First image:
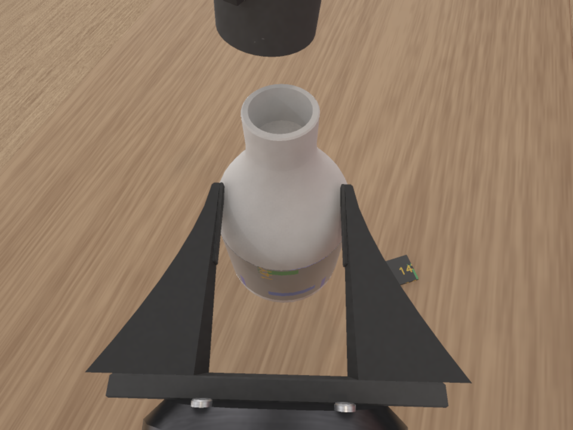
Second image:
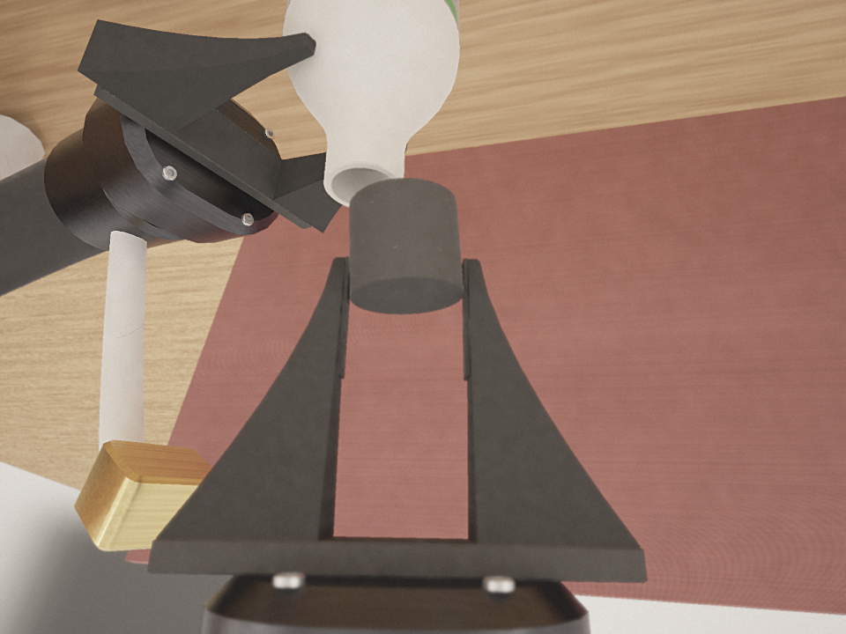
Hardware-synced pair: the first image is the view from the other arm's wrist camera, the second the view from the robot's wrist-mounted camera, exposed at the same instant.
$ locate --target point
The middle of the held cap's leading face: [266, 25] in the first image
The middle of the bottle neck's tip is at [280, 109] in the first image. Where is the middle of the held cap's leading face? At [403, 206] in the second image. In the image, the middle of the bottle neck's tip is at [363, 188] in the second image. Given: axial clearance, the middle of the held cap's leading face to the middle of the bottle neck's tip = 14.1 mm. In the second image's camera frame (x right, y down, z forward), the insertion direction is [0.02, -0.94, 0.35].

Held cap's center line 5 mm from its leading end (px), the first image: [267, 6]
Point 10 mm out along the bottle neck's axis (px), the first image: [279, 79]
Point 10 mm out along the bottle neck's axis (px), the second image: [361, 218]
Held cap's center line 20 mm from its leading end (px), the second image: [406, 281]
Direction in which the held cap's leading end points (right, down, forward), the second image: [-0.05, -0.96, 0.27]
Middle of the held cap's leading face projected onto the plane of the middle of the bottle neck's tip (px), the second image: [404, 160]
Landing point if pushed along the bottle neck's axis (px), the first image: [268, 71]
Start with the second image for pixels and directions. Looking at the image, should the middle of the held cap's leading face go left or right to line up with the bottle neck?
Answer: Left
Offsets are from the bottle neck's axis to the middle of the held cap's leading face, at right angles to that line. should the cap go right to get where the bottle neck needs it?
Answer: no
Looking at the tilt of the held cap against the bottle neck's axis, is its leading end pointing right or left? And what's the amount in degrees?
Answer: Left, 4°
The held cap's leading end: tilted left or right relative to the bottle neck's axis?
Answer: Left
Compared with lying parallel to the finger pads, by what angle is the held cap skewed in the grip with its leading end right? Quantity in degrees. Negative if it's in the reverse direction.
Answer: -4
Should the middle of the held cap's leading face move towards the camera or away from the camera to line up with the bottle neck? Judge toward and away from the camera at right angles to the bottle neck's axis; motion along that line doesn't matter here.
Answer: Away
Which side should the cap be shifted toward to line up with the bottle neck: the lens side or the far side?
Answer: the far side
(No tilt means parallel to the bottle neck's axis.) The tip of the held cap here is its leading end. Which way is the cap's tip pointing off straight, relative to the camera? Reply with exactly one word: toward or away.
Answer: toward
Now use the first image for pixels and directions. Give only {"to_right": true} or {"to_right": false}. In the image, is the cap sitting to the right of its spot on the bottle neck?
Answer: {"to_right": false}
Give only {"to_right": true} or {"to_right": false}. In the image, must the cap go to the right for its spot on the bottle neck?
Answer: {"to_right": true}
